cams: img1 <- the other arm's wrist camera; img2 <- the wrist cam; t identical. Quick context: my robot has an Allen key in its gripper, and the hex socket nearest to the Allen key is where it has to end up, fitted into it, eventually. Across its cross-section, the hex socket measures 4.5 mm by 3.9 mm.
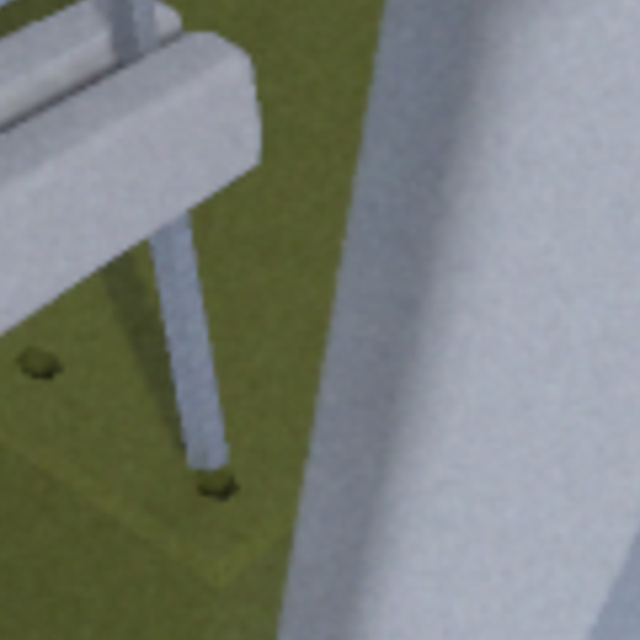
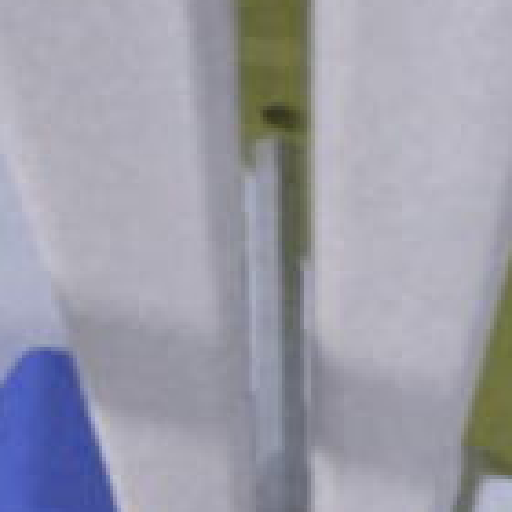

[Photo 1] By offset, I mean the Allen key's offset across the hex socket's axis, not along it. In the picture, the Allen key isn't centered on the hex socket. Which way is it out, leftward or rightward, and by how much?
Leftward, 1.2 mm
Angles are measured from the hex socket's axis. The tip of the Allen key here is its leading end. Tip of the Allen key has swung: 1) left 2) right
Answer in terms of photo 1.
2
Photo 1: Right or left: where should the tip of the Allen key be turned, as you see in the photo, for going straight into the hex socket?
left
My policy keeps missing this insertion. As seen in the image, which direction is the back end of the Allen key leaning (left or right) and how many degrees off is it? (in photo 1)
Left, 20 degrees
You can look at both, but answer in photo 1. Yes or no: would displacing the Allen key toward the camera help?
No
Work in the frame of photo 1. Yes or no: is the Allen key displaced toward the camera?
Yes
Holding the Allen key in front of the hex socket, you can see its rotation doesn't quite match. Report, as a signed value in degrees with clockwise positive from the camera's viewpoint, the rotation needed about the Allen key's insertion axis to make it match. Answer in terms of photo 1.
-15 degrees
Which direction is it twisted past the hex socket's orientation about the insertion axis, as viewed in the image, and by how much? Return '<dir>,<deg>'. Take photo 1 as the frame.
clockwise,15
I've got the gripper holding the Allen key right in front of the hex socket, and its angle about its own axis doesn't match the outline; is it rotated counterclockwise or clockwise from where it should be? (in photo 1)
It's rotated 15° clockwise from where it should be.
